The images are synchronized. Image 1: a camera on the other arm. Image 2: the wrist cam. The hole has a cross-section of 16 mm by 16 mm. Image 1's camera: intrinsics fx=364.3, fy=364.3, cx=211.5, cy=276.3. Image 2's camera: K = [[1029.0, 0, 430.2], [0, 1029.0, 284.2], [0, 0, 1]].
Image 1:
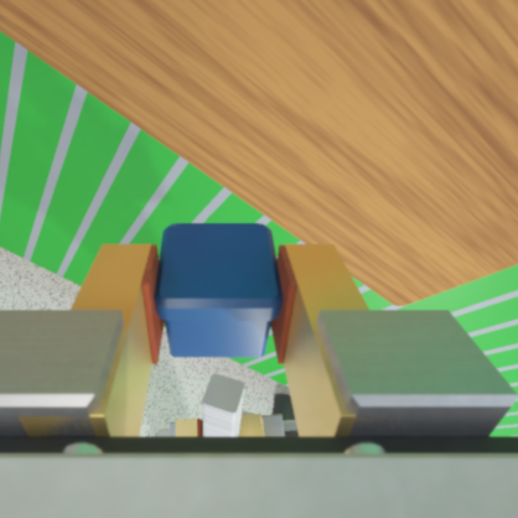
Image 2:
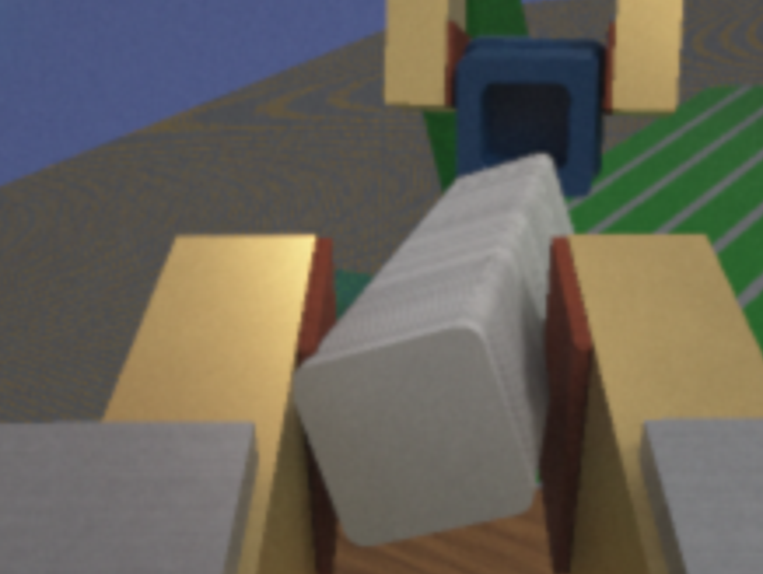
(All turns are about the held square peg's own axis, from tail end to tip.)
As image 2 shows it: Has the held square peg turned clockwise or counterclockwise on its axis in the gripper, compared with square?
Counterclockwise

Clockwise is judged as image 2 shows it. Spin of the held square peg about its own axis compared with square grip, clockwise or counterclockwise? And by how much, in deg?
Counterclockwise, 18°

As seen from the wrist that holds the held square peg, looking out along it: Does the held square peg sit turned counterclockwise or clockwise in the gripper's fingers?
Counterclockwise

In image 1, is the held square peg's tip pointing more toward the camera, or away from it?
Toward
